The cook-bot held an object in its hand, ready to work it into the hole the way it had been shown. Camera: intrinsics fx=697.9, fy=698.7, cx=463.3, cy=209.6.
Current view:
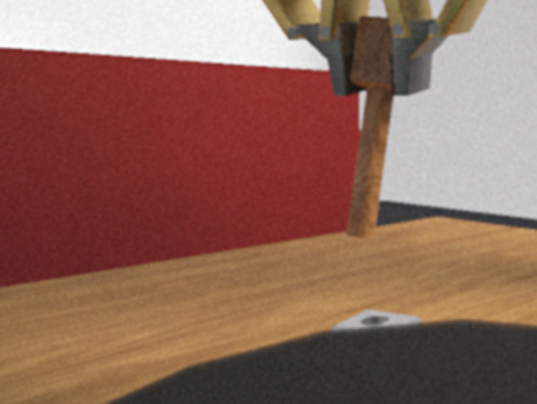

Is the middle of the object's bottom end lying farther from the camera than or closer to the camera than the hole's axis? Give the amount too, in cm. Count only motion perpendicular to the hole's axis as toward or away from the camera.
Can't tell exactly from this view: somewhere between 1.9 cm closer and 0.8 cm closer. A closer look or another angle would help.

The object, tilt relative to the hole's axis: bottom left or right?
Left

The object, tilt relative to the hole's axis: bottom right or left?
Left

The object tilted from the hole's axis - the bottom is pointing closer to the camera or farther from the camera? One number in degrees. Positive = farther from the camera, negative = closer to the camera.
-5

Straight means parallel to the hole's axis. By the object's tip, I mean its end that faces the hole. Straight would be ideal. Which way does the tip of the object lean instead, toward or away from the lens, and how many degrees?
Toward the lens, 5°
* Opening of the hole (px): [374, 320]
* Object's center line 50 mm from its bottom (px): [377, 116]
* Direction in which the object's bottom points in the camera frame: [-0.14, 0.99, 0.04]
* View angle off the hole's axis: 73°
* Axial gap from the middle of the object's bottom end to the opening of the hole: 4.0 cm
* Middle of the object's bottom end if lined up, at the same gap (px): [374, 231]
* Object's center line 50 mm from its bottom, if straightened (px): [359, 115]
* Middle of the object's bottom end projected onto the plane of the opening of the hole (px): [360, 327]
